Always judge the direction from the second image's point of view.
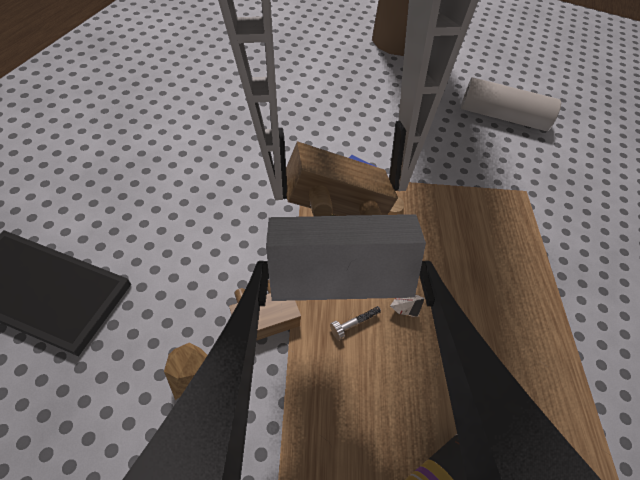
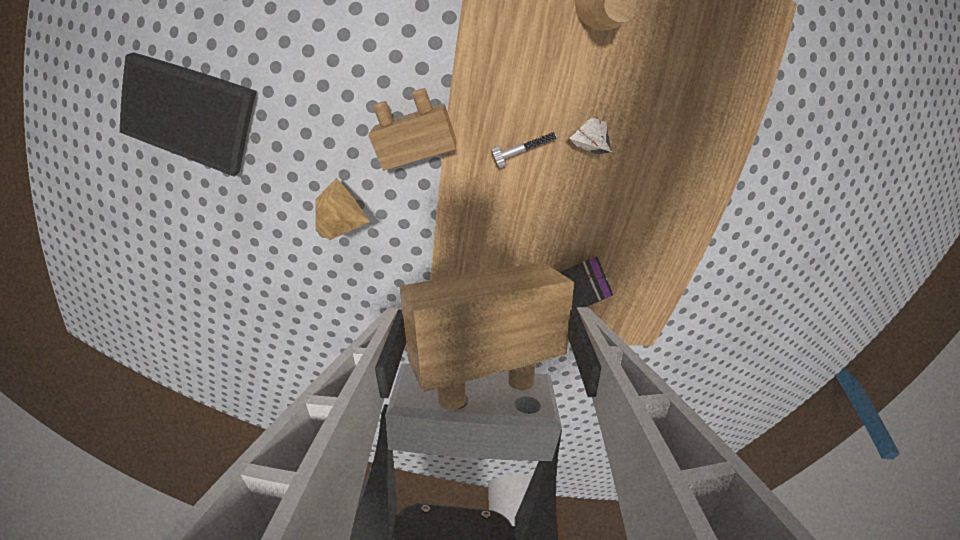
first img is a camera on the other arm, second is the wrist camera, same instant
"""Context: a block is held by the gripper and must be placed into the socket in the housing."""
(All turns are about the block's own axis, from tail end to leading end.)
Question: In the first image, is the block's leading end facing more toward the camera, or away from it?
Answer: toward
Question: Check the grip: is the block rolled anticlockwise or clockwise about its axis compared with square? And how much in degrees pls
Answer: 23 degrees anticlockwise
